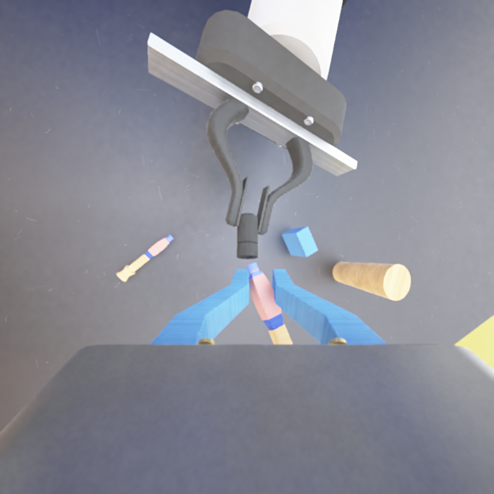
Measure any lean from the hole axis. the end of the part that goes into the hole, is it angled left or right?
left

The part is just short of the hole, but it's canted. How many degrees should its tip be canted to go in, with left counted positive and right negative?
-21.9°

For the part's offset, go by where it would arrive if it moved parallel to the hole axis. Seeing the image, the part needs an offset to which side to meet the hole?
The left

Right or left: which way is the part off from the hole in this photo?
It's off to the right.
